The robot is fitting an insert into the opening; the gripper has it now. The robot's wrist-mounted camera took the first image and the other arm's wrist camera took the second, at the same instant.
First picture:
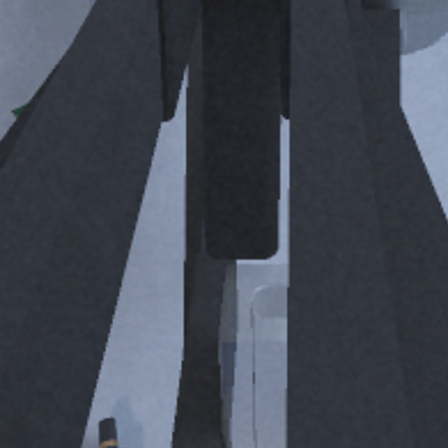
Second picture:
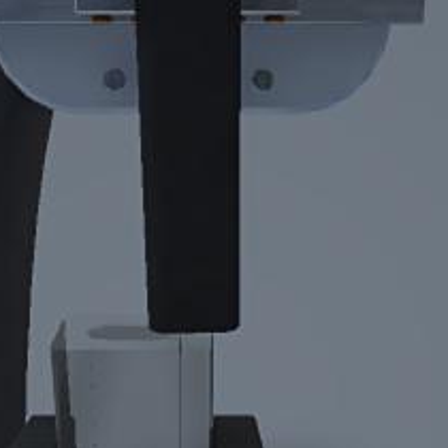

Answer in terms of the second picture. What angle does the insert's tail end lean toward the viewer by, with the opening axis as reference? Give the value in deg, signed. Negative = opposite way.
-2
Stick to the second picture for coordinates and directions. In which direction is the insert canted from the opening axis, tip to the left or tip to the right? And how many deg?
Right, 1 degree
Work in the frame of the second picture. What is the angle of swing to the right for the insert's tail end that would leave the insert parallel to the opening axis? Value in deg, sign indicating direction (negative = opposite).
1
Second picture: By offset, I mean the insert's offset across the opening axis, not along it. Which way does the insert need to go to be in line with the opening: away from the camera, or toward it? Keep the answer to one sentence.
It needs to go away from the camera.
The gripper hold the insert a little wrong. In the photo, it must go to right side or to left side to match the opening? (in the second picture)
Left side
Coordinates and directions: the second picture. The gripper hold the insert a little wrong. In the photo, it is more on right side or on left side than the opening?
Right side
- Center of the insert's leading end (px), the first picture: (242, 248)
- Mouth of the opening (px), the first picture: (293, 299)
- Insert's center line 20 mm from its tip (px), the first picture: (242, 115)
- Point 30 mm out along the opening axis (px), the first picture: (292, 84)
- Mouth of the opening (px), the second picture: (135, 331)
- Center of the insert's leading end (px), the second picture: (194, 327)
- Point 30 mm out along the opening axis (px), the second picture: (126, 37)
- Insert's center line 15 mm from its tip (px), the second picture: (191, 178)
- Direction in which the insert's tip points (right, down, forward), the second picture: [0.02, 0.93, 0.37]
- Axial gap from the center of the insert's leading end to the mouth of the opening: 2.5 mm
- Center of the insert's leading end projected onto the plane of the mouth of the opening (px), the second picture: (194, 350)
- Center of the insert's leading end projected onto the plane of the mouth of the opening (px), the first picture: (242, 264)
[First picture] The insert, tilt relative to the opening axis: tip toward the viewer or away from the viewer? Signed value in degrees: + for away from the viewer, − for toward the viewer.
2
